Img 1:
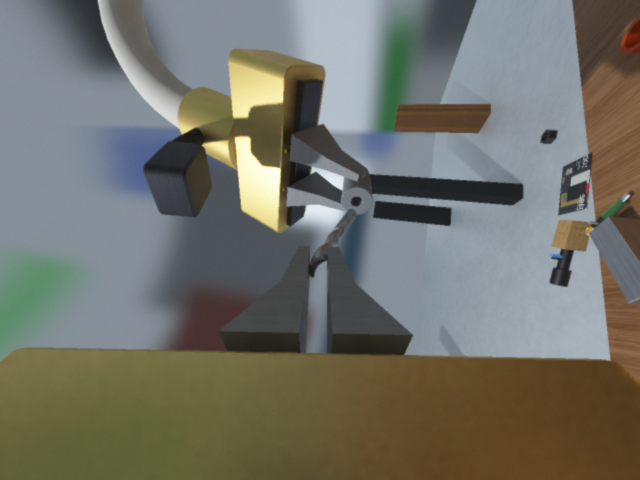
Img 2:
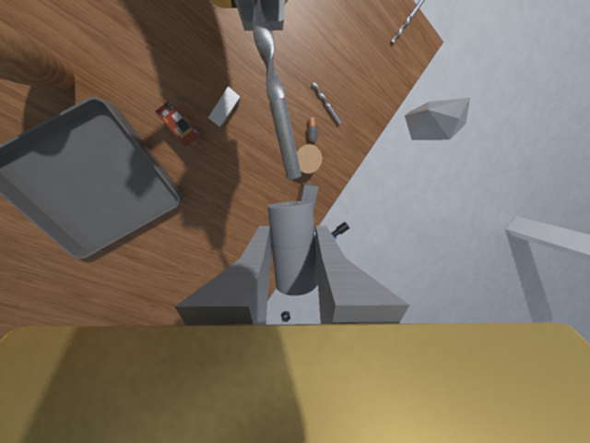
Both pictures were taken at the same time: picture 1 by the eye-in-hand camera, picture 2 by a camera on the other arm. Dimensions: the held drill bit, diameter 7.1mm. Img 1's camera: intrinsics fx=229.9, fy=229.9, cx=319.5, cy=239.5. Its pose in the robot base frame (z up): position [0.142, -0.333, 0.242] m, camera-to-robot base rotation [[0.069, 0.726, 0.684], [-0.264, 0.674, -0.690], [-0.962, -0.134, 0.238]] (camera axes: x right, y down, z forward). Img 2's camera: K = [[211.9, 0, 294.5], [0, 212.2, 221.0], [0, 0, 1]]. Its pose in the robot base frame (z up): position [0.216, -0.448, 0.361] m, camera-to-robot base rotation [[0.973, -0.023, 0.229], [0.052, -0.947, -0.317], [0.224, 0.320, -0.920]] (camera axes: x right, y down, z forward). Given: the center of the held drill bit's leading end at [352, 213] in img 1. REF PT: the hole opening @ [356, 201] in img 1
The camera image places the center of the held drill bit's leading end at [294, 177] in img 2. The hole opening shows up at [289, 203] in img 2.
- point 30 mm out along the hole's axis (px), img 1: [356, 224]
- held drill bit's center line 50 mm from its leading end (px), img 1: [328, 246]
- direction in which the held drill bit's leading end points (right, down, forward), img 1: [0.36, -0.42, 0.83]
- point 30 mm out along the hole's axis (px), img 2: [284, 140]
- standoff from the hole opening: 12.7 mm
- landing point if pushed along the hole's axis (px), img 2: [296, 203]
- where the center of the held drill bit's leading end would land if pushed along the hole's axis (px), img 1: [352, 204]
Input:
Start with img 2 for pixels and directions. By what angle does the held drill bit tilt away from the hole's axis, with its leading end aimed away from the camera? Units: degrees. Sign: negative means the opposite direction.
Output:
+15
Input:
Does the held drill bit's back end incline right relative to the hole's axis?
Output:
no
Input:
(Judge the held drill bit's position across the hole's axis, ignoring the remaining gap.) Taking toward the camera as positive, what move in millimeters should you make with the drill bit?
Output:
-2.5 mm
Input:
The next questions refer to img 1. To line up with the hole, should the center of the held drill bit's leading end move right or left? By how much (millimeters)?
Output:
right, 3.2 mm
